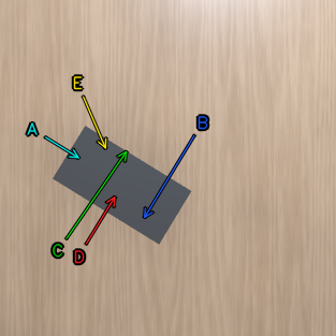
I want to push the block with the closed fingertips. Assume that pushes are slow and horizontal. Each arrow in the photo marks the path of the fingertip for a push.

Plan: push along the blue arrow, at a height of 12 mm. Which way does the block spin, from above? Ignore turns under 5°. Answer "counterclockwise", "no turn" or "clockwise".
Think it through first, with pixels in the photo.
The push goes from (194, 135) to (144, 217).
In the photo, it goes mostly down.
The center of mass is at (119, 183).
The push's line passes right of the center of mass.
Pushing down, right of the center of mass, turns it clockwise.
Answer: clockwise
